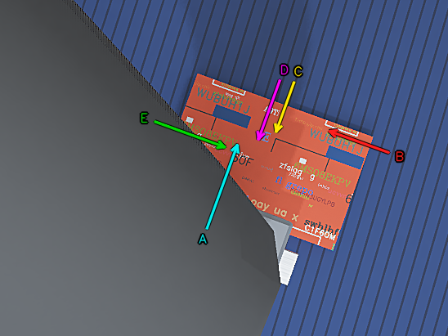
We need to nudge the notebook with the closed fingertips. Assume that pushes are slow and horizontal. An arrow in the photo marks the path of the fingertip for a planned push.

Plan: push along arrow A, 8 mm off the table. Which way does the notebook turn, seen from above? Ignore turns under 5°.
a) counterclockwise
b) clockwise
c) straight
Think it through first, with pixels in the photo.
The push goes from (206, 228) to (237, 145).
In the photo, it goes mostly up.
The center of mass is at (264, 161).
The push's line passes left of the center of mass.
Pushing up, left of the center of mass, turns it clockwise.
Answer: b
